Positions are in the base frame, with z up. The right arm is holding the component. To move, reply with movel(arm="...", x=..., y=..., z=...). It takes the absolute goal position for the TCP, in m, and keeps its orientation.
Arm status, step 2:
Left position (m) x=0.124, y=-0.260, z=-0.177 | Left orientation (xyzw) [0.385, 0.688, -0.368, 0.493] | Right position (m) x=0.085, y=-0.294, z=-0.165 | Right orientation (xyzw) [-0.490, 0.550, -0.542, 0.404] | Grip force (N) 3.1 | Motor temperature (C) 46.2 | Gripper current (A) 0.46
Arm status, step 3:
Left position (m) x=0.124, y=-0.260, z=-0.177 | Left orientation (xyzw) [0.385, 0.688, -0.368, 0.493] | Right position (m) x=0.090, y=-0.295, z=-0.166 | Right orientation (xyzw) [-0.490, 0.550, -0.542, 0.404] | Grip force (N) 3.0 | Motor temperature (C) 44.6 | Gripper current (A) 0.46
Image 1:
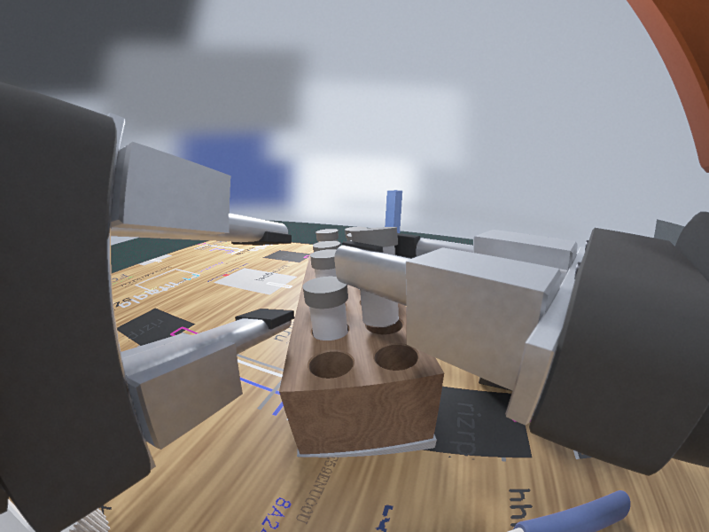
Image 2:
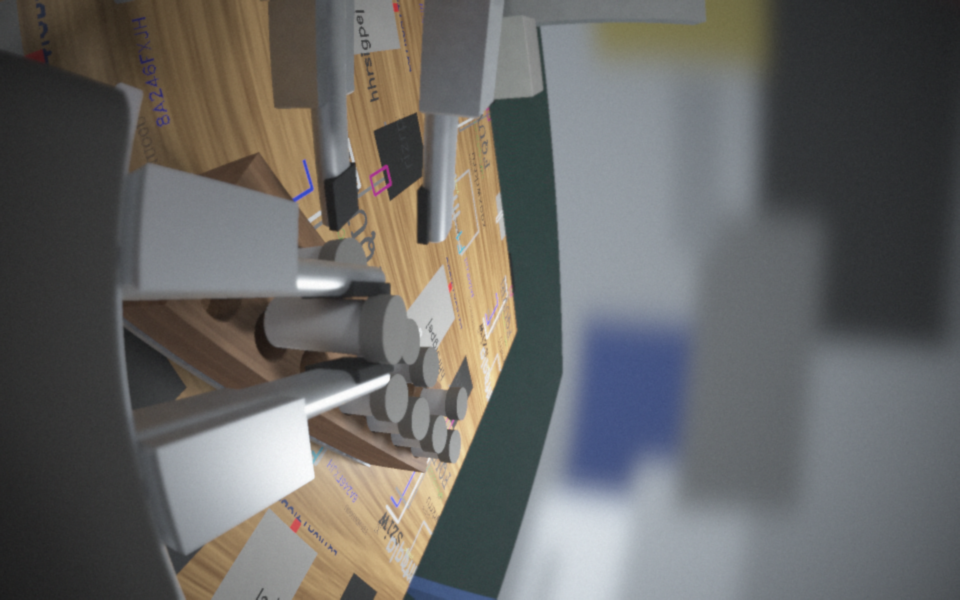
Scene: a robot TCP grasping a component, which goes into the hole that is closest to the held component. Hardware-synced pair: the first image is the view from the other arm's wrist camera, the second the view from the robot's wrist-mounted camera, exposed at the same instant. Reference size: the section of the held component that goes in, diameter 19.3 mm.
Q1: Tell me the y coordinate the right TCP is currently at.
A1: -0.295
